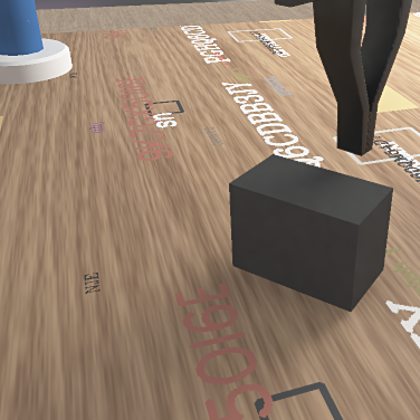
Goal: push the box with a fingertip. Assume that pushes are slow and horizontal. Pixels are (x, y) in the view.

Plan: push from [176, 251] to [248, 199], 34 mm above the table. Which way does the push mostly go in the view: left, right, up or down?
right

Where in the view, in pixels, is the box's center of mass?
[309, 228]

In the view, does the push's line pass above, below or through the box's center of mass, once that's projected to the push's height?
Above it

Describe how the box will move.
It slides, and turns clockwise by about 25° (seen from above).
